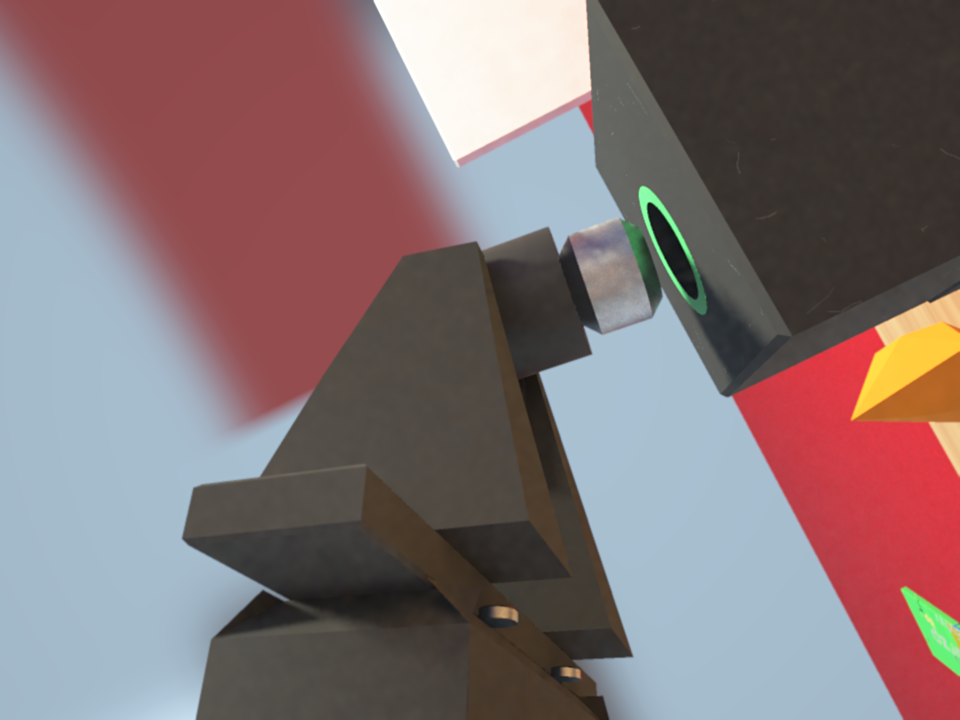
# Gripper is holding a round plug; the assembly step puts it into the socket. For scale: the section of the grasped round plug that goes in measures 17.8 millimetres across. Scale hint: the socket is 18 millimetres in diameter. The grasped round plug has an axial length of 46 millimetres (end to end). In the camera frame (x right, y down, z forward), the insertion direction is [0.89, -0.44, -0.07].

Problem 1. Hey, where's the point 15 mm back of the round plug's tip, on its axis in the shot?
(564, 292)

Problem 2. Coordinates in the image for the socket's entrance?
(672, 251)

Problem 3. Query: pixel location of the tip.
(650, 262)

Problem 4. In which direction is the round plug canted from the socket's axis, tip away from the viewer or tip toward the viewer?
Toward

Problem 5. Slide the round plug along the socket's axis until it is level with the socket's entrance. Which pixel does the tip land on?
(671, 252)

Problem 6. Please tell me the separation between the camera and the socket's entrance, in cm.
13.9 cm

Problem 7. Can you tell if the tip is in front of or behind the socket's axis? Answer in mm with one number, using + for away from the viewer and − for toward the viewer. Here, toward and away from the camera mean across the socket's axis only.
0.9

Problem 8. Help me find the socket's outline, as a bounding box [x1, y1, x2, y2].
[646, 201, 698, 299]

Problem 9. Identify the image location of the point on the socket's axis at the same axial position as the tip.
(650, 261)

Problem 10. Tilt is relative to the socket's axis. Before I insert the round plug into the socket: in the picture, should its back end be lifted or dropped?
Dropped

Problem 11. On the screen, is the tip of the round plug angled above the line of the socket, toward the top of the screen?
No

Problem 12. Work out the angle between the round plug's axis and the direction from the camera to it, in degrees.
85

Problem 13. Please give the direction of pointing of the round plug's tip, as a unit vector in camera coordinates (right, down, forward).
[0.94, -0.32, -0.15]

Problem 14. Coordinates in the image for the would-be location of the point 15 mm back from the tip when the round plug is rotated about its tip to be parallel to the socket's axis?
(569, 302)

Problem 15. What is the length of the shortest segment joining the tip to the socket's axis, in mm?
0.9
